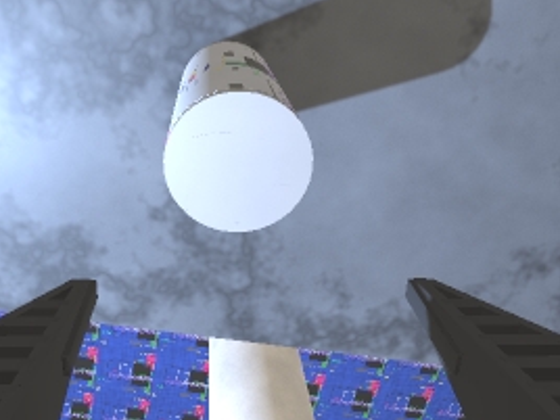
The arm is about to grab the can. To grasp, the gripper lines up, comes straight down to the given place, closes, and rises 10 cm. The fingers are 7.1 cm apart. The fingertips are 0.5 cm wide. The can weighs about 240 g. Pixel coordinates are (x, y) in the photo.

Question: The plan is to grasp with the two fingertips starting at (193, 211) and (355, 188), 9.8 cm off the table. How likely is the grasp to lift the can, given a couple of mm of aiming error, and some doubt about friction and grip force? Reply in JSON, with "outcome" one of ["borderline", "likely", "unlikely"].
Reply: {"outcome": "unlikely"}
